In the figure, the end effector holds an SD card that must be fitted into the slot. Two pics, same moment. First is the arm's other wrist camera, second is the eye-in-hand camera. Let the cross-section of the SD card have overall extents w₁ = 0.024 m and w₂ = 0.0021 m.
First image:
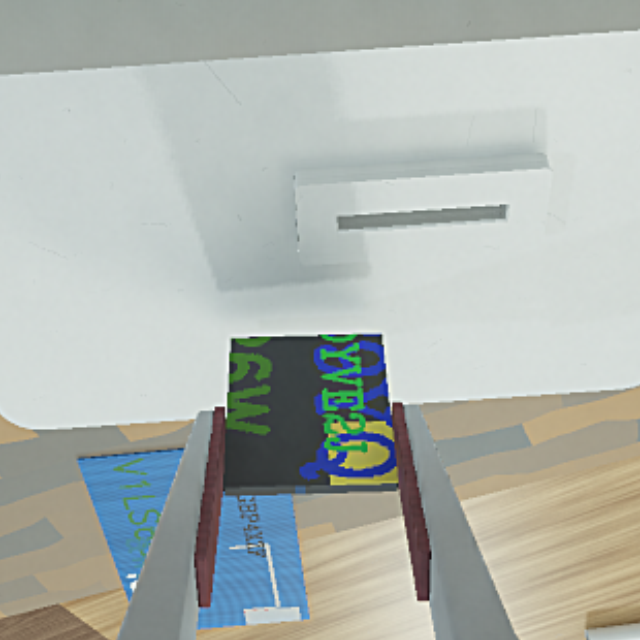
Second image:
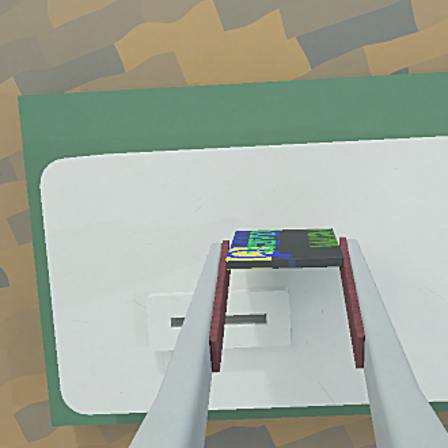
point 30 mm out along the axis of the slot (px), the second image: x=201, y=357
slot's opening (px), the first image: x=422, y=218
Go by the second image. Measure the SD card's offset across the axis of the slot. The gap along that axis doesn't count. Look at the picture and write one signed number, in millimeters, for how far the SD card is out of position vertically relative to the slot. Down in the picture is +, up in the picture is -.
-22.6 mm
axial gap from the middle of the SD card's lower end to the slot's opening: 0.6 mm
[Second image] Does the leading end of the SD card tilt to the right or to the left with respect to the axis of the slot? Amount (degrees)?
2° left
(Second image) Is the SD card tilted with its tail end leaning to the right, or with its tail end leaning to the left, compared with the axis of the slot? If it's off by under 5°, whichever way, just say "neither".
neither
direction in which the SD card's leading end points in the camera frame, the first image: [-0.02, -0.69, 0.73]
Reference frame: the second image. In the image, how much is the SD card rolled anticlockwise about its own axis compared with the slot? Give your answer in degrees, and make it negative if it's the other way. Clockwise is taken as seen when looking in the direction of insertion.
-1
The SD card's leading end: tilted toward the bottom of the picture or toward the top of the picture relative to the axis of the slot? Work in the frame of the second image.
up
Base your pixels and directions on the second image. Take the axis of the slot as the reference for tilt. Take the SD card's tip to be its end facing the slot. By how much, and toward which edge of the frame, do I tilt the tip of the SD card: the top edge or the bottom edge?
3° toward the bottom edge
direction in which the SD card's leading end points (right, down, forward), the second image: [0.00, -0.19, 0.98]
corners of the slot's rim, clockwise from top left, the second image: x=170, y=318, x=265, y=314, x=266, y=323, x=171, y=327
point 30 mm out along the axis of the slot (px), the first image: x=452, y=363
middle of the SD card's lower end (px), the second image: x=284, y=233
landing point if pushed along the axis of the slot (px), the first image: x=306, y=337
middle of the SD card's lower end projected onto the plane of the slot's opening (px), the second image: x=284, y=233
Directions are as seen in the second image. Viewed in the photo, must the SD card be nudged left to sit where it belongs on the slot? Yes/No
Yes
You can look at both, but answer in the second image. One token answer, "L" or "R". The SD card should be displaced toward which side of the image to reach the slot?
L
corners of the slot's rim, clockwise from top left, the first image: x=338, y=217, x=507, y=205, x=505, y=219, x=338, y=231
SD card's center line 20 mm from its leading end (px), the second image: x=284, y=250
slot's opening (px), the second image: x=218, y=321
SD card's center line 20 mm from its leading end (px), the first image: x=308, y=428
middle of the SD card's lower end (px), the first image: x=306, y=339
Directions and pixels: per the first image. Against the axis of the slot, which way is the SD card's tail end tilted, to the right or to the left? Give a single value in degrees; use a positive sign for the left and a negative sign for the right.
1
